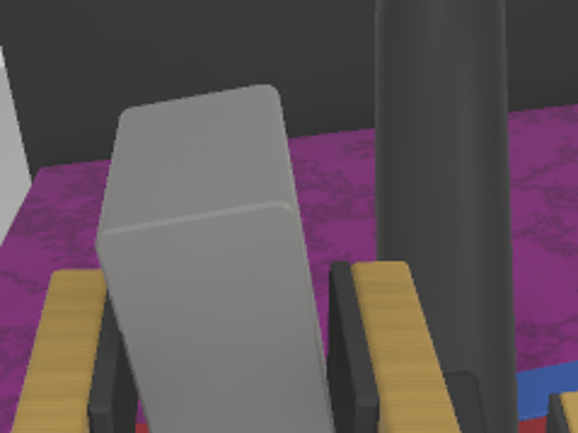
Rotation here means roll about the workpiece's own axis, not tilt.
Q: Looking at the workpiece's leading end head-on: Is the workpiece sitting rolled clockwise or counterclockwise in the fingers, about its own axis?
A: clockwise
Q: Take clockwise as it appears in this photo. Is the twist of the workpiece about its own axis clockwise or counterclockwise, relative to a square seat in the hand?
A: counterclockwise
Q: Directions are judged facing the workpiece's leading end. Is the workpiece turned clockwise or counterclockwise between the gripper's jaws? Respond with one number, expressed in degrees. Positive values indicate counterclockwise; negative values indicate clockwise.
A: -9
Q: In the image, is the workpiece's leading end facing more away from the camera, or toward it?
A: away
